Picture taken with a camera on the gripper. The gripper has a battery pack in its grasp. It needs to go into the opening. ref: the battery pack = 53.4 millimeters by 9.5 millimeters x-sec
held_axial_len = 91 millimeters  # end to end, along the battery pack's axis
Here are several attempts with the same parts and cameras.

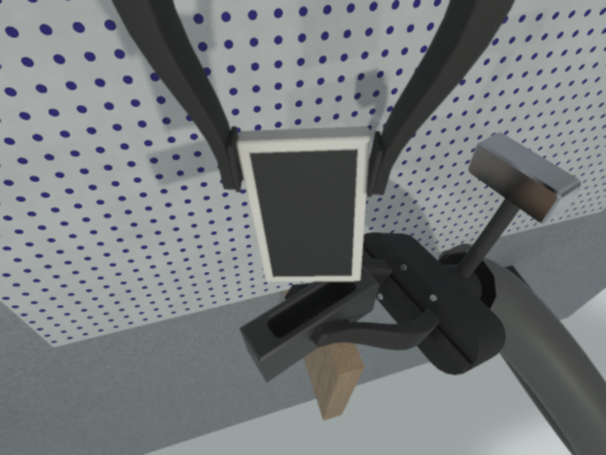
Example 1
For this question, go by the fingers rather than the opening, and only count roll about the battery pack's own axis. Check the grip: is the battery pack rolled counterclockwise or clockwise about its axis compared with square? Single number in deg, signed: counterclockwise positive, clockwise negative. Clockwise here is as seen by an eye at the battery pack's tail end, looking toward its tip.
-1

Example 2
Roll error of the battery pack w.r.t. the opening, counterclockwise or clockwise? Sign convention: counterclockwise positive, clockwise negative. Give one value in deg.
-36

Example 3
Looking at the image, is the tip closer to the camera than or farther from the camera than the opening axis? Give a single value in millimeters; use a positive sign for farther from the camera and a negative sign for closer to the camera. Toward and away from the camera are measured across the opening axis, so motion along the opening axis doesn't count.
8.7

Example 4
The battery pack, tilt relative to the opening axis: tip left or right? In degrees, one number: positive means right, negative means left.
2
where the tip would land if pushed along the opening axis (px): (312, 290)
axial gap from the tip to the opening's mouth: 16.9 mm

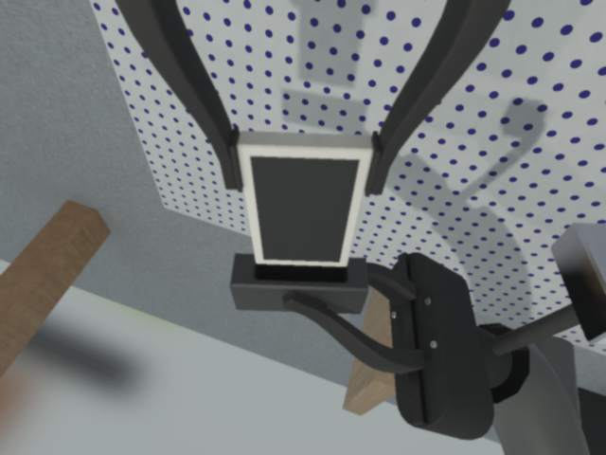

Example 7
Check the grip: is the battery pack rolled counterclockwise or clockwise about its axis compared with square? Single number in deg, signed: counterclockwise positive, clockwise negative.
0

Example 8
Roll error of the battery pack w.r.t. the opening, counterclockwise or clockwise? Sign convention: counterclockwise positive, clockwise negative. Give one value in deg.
0

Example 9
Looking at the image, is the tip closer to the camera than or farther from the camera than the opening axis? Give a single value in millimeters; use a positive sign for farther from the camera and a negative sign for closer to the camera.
0.0

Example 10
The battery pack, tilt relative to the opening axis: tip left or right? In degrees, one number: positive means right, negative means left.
0
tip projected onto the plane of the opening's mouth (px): (301, 270)
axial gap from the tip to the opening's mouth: 14.5 mm

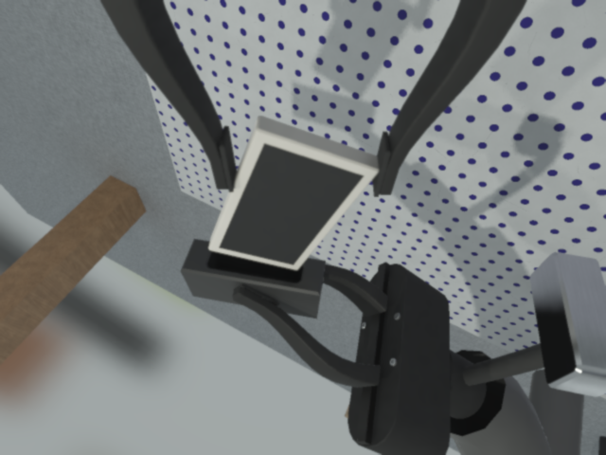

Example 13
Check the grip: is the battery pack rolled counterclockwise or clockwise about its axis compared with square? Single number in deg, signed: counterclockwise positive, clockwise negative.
0

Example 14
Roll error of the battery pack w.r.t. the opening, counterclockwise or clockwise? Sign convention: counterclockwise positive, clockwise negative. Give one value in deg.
9

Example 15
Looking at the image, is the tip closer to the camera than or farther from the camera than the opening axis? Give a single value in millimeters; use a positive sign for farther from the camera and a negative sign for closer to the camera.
0.3

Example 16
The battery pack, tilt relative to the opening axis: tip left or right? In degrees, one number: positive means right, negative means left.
-21
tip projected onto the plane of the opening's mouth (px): (257, 263)
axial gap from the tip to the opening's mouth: 11.5 mm

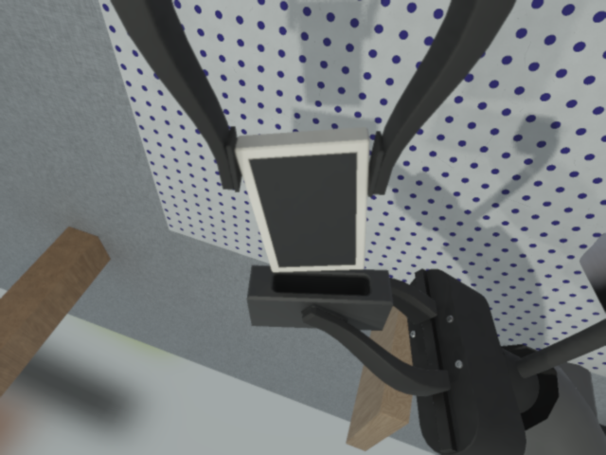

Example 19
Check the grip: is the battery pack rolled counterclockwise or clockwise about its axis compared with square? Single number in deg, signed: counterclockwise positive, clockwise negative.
0

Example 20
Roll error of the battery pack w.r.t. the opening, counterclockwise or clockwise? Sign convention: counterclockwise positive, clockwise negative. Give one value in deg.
0

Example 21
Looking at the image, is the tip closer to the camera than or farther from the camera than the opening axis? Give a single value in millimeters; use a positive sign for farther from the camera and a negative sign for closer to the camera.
5.9

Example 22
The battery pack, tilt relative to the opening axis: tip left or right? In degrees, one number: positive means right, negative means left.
7
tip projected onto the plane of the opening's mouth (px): (316, 273)
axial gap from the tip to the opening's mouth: 10.3 mm

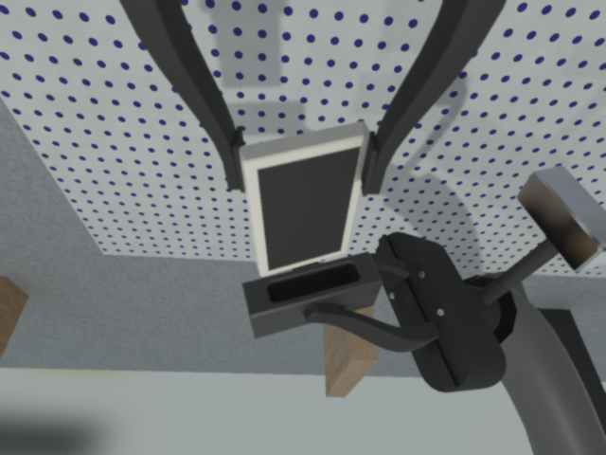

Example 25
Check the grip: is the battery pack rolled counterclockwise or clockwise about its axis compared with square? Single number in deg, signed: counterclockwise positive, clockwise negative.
20

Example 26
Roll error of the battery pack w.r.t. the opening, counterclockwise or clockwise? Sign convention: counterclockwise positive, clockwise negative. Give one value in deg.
2

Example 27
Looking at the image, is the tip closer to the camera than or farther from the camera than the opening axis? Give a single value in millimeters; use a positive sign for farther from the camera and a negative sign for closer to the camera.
5.5

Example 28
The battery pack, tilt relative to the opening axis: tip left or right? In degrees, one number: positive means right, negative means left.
0
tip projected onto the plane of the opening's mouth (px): (302, 272)
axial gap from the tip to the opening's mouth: 17.0 mm

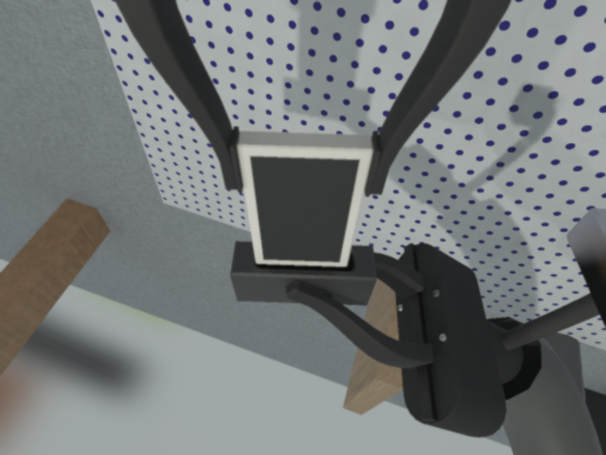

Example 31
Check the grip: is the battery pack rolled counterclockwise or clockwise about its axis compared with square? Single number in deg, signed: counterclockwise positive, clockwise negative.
0

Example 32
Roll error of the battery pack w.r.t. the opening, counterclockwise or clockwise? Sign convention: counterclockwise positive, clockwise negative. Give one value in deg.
0

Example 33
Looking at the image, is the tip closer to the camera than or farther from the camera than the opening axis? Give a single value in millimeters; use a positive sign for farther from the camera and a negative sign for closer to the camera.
-0.2

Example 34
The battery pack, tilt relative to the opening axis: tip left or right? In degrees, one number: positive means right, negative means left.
0
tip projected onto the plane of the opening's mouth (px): (301, 258)
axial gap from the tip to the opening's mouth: 0.4 mm
